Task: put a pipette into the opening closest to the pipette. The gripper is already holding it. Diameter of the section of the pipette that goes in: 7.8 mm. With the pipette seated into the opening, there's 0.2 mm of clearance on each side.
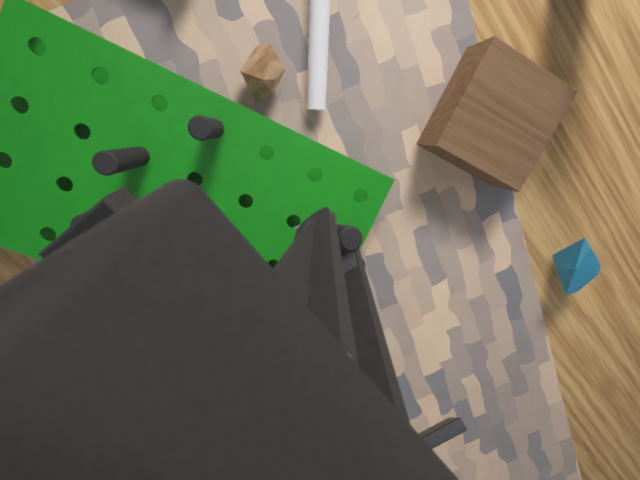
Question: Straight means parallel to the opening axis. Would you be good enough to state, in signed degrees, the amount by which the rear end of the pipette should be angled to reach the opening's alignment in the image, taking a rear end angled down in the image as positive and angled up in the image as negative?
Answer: +9°
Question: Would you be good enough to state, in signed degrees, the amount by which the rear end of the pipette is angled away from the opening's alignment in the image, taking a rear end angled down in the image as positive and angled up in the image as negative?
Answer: -9°
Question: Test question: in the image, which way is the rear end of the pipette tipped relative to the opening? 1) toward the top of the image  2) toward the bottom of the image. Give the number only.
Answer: 1
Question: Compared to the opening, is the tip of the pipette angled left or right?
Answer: Left.
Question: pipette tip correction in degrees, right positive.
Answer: 15
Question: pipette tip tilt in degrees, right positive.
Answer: -15
